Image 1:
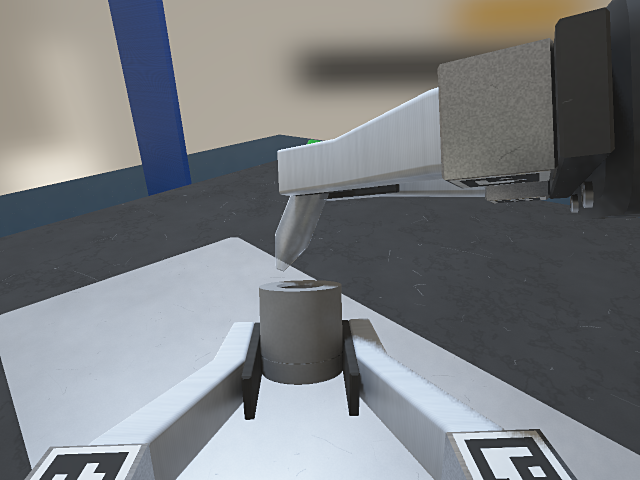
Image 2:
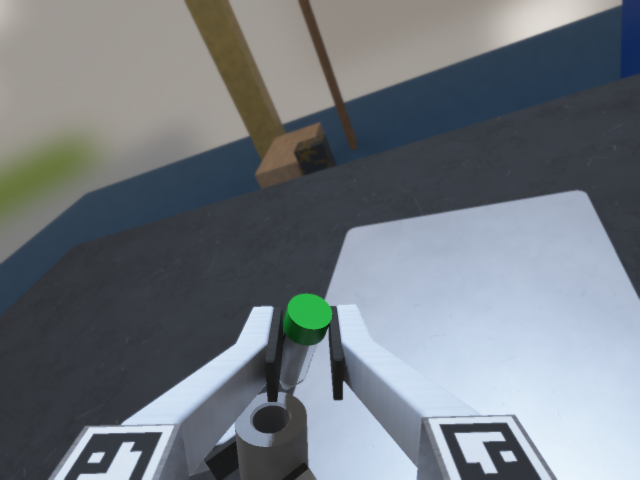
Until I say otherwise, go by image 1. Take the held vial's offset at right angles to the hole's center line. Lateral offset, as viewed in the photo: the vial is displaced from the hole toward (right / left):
Left

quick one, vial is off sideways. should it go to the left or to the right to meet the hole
to the right

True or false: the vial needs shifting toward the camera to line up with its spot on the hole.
True

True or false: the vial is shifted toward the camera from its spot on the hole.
False

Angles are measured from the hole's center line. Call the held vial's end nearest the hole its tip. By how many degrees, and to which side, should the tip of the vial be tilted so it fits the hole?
23.0° to the right

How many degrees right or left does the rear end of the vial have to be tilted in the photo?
23.0° left.

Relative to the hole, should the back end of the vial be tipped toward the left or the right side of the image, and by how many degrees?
Toward the left side, 23.0 degrees
